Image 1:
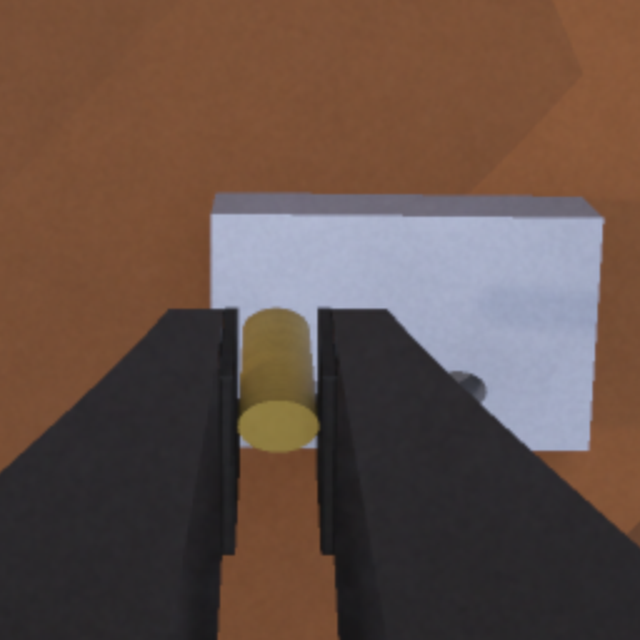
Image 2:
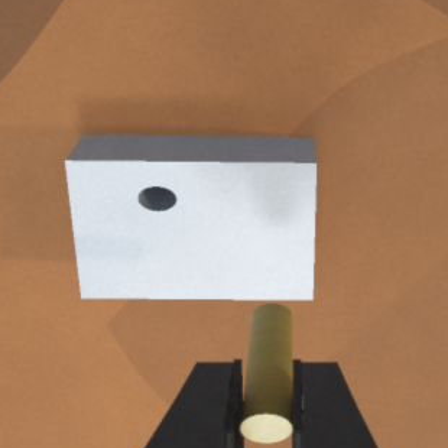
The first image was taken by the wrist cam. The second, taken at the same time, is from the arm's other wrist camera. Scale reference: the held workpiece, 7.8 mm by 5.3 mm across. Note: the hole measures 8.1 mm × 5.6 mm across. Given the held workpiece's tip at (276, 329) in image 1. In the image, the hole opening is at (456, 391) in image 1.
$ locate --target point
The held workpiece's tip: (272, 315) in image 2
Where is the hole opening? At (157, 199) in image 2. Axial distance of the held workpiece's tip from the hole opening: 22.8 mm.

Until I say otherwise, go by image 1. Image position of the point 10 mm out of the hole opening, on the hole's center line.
(464, 413)

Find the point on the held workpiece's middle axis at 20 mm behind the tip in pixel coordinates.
(277, 381)

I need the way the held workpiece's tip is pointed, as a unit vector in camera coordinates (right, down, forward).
[-0.01, -0.28, 0.96]

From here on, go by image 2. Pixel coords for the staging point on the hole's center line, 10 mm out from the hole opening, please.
(150, 218)

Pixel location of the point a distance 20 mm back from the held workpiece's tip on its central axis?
(269, 374)

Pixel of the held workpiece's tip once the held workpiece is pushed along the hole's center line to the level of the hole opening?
(273, 261)

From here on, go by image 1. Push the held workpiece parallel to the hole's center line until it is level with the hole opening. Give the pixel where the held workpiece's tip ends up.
(276, 286)

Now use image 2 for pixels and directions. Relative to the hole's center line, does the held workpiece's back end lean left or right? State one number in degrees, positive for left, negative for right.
1

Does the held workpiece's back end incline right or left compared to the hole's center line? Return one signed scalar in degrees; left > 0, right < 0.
1

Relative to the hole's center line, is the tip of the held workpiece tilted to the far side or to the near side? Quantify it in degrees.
1° to the far side

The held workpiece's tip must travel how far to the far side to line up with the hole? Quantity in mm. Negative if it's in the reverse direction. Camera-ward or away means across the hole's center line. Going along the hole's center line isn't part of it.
-9.2

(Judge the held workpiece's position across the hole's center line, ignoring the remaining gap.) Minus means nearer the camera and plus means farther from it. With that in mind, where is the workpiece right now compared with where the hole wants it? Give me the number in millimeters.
+9.2 mm

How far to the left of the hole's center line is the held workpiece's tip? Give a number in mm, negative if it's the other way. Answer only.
-26.2

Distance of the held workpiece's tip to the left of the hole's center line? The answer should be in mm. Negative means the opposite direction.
-26.2
